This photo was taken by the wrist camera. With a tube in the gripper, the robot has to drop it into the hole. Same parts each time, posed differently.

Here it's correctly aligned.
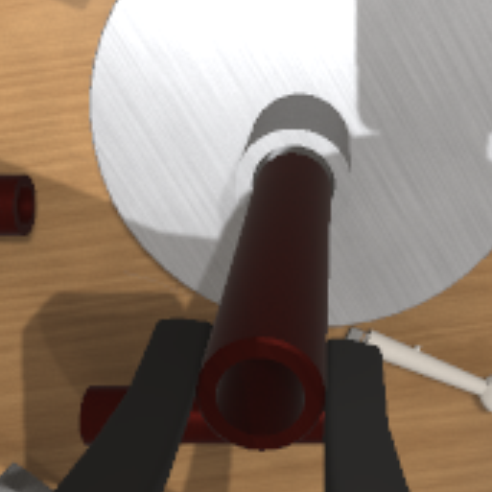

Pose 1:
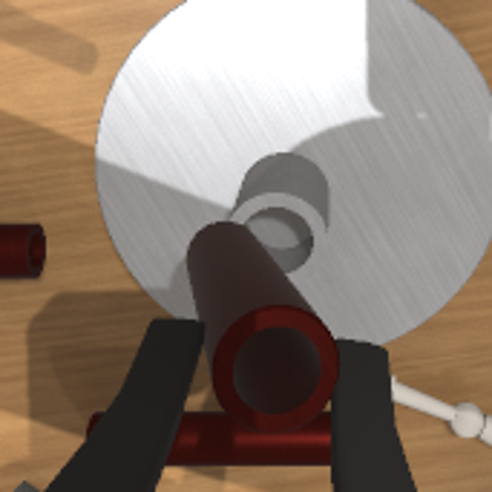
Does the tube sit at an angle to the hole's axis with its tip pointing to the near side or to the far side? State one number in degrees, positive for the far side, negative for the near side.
+16

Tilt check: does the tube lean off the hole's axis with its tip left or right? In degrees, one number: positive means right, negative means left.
-9

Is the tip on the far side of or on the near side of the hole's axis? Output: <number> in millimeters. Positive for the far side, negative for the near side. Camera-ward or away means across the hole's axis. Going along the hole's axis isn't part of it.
-3.6
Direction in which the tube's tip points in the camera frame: [-0.19, -0.03, 0.98]
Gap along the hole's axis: 23.1 mm

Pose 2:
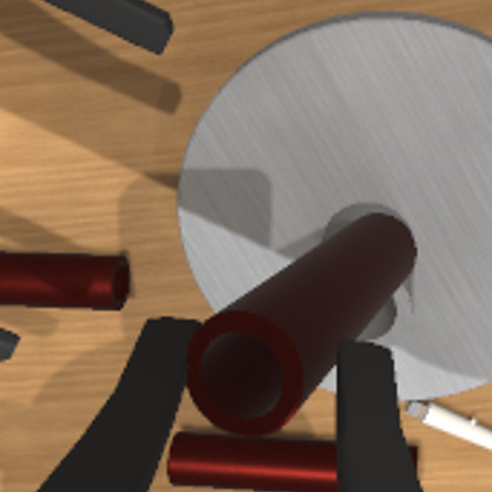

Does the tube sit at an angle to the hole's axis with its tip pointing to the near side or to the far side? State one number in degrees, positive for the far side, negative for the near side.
+15

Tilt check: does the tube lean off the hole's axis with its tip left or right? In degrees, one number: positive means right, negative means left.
+12

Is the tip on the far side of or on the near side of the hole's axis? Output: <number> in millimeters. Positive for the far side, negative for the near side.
-23.0
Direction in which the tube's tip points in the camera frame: [0.29, -0.07, 0.95]
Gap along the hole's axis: 12.9 mm
